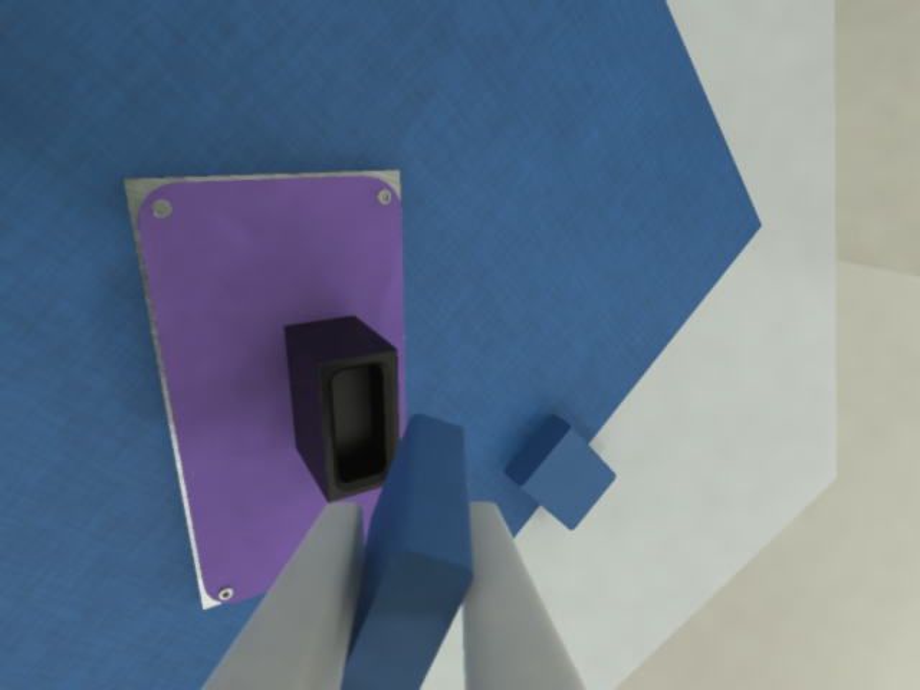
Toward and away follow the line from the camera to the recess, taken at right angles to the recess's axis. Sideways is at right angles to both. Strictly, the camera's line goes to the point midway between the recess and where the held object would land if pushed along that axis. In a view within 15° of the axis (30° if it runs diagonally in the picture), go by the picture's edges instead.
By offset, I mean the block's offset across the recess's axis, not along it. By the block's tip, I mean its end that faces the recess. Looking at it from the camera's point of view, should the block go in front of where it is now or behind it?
front
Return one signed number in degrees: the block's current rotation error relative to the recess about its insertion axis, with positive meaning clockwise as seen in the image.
20
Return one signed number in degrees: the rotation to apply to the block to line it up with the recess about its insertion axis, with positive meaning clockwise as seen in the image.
-20
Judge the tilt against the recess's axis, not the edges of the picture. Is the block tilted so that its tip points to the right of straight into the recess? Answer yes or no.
yes
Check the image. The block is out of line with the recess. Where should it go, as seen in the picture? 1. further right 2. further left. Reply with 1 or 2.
2
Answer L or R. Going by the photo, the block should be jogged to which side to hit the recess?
L
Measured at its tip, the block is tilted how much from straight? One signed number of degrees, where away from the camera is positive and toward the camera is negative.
+16°
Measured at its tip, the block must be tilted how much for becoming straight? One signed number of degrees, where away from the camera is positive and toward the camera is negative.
-16°
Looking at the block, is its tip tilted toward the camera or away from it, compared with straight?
away
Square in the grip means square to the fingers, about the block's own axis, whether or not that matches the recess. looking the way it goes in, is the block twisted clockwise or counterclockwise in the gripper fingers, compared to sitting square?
clockwise
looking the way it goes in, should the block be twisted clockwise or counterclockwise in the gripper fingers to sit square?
counterclockwise
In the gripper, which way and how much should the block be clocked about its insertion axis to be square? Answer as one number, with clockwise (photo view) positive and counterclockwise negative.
-20°
